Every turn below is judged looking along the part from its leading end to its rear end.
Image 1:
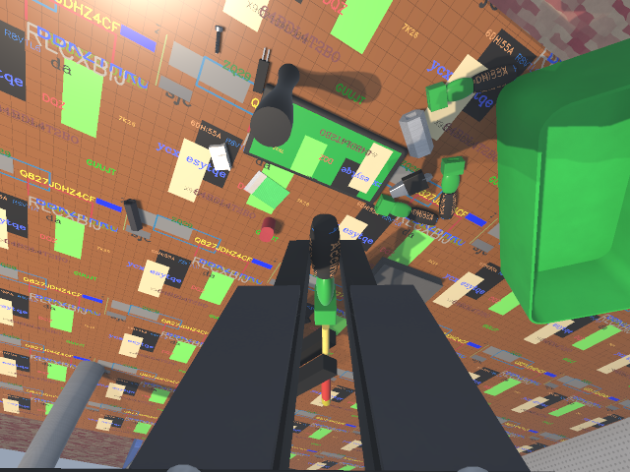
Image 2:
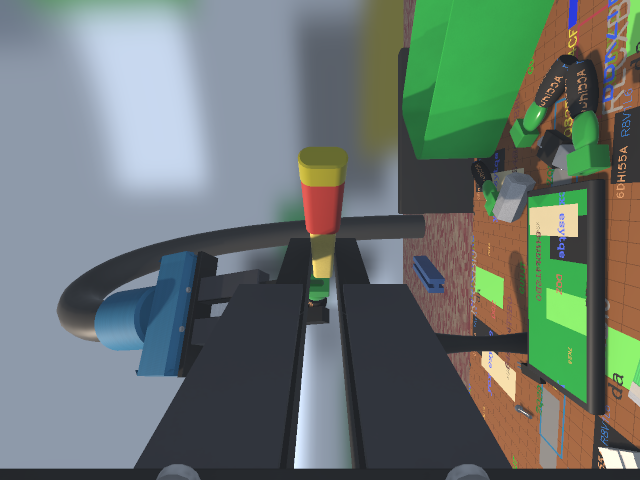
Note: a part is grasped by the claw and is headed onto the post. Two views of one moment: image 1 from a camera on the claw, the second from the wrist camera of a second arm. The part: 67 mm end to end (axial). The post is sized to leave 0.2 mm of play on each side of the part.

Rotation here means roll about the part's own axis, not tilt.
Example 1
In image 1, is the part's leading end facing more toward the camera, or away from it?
away
